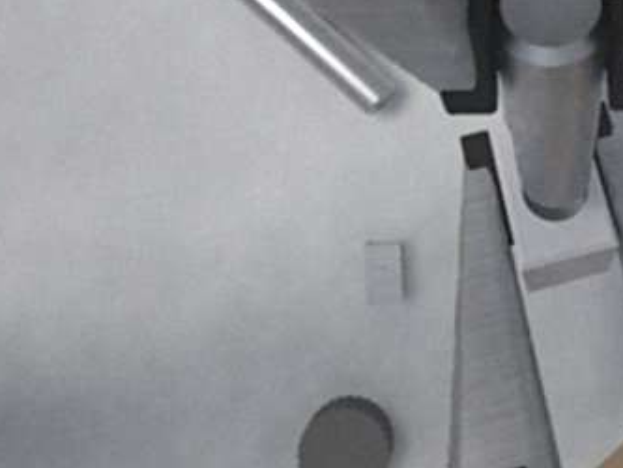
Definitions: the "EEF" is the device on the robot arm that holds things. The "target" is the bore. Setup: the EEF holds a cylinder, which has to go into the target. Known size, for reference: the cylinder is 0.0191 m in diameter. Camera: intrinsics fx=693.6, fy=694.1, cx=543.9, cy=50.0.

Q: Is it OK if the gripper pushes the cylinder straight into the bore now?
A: Yes. It's lined up and straight, so slide it straight in.
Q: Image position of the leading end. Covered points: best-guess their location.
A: (554, 174)
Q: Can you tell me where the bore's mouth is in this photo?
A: (555, 187)
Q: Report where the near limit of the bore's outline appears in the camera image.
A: (555, 221)
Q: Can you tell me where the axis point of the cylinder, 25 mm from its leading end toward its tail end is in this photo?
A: (553, 144)
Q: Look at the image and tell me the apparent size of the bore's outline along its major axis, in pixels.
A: 67
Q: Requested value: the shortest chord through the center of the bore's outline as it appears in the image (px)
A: 66
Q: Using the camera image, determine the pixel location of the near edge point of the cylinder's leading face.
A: (555, 202)
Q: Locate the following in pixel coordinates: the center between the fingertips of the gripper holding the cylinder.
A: (552, 72)
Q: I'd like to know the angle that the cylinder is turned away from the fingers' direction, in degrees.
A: 0
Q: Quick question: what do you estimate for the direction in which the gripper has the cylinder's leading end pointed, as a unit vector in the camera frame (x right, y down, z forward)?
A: [0.02, 0.44, 0.90]
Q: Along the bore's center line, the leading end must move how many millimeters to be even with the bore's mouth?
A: 13.5 mm
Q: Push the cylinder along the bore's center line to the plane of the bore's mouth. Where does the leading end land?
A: (555, 187)
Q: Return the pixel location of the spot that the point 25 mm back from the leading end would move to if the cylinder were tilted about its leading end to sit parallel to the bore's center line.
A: (553, 144)
